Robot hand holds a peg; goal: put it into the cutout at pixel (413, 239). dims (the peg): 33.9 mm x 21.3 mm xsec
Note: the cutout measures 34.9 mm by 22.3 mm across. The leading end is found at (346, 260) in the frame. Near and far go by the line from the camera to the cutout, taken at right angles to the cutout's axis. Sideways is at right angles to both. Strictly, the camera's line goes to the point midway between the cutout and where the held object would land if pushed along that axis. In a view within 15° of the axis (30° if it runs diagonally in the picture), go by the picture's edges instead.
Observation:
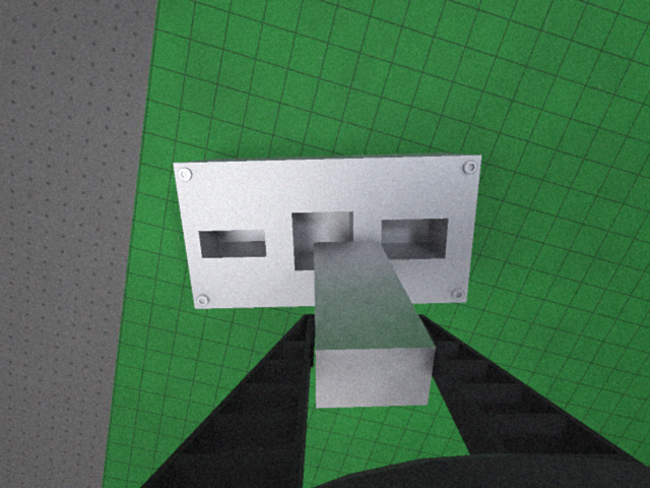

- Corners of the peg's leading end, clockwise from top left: (313, 242), (379, 241), (376, 278), (314, 279)
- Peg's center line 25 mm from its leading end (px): (351, 282)
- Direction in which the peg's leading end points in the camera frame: [-0.04, -0.36, 0.93]
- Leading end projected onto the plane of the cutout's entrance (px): (345, 258)
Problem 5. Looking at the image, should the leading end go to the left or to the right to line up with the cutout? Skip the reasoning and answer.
Right
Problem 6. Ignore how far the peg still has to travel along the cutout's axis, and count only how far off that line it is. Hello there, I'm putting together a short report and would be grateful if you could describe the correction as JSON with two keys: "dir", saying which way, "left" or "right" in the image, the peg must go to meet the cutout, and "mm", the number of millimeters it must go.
{"dir": "right", "mm": 36.7}
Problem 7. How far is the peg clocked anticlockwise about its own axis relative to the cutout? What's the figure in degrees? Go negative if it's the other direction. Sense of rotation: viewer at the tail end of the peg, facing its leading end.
-1.4
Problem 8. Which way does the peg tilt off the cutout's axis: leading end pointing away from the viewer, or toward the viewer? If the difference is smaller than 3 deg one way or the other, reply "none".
Toward
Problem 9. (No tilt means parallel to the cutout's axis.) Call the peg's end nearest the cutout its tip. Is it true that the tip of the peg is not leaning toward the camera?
No
